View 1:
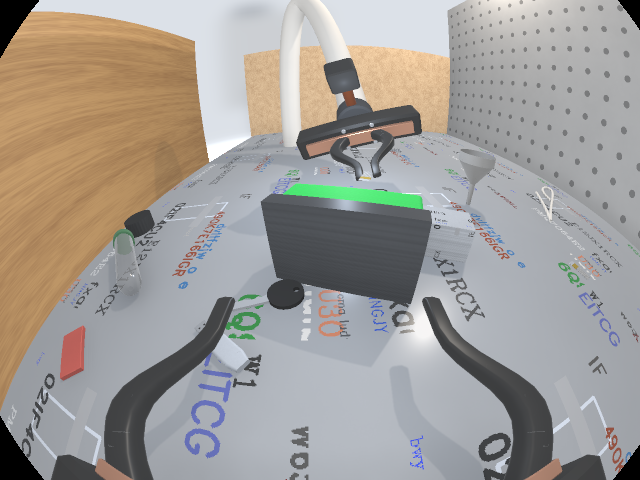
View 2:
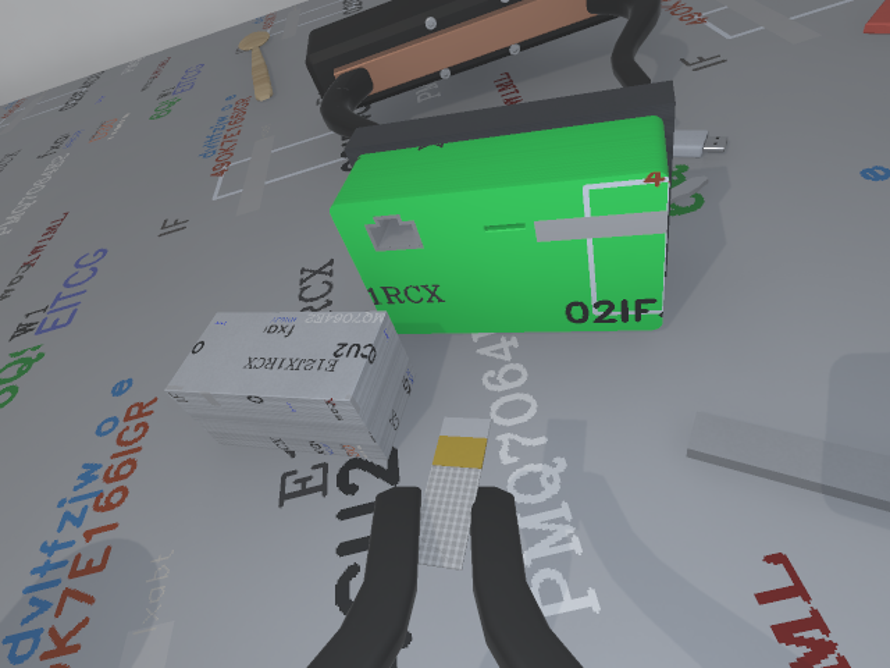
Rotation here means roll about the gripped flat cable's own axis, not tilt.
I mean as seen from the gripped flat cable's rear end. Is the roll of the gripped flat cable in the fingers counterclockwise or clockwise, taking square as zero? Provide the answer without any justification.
Counterclockwise
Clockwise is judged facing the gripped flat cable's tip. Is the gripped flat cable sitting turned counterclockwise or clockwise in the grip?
Clockwise
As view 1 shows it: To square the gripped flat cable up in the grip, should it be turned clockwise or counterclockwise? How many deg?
16 degrees counterclockwise
